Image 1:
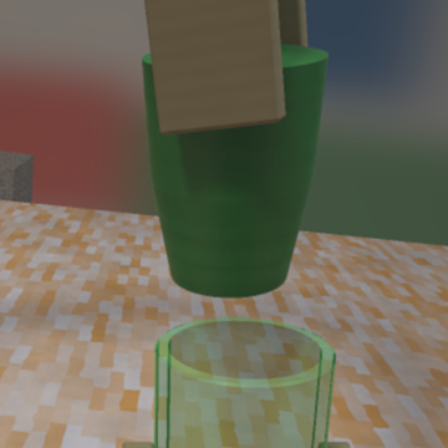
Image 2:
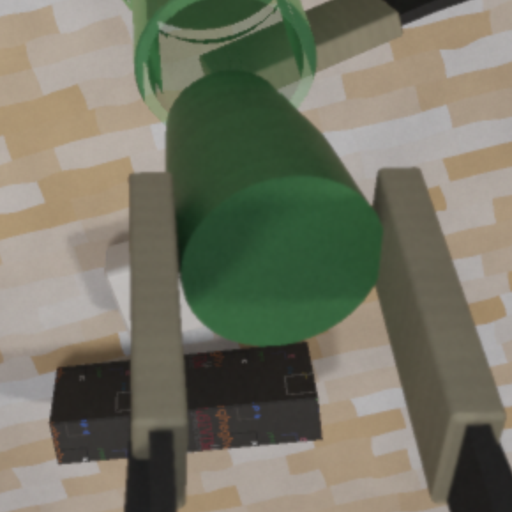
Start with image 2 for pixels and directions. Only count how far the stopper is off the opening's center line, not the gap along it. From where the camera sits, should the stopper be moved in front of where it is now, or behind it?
in front
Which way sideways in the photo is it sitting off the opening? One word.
left
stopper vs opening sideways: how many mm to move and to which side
1.5 mm, right
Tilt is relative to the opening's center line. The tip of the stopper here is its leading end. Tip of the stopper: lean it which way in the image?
Right
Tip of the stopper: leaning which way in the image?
Left
